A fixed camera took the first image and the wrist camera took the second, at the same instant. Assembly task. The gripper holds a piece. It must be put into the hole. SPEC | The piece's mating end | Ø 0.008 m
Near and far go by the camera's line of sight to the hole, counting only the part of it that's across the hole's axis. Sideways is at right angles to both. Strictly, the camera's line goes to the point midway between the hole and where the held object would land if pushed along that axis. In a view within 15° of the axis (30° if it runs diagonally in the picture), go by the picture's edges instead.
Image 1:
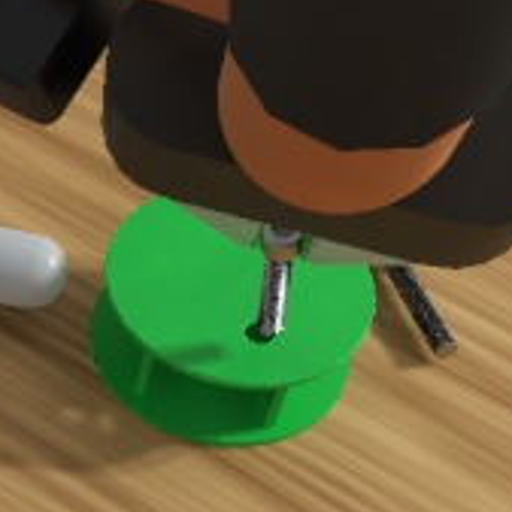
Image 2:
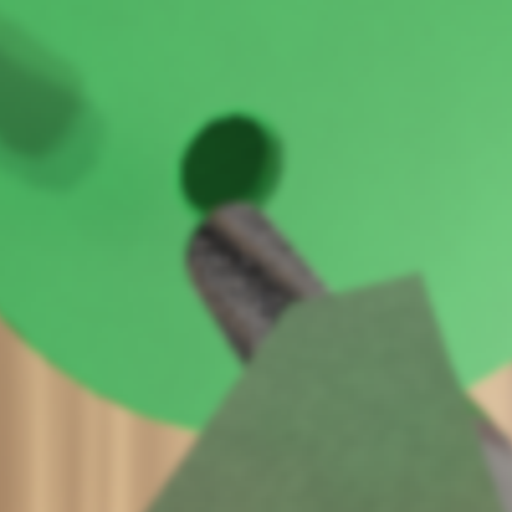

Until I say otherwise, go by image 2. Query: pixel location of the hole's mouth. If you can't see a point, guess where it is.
(230, 168)

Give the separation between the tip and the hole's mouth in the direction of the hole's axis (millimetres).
8.3

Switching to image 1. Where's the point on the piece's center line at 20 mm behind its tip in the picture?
(275, 286)

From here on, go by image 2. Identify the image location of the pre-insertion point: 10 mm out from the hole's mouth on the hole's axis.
(282, 207)

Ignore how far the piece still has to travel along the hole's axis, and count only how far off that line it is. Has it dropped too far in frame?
Yes

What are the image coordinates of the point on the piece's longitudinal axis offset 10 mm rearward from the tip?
(263, 296)

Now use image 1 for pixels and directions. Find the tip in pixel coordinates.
(269, 325)

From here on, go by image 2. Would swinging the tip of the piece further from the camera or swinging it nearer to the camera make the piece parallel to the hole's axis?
nearer

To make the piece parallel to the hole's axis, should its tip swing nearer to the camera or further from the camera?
nearer

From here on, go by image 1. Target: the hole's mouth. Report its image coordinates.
(259, 331)

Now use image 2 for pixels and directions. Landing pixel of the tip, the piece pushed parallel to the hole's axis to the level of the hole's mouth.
(190, 217)

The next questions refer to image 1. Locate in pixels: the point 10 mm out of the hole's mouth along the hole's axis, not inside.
(267, 309)

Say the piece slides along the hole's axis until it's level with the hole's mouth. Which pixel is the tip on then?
(263, 343)

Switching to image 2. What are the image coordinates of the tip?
(231, 252)

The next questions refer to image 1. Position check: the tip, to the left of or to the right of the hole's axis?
right
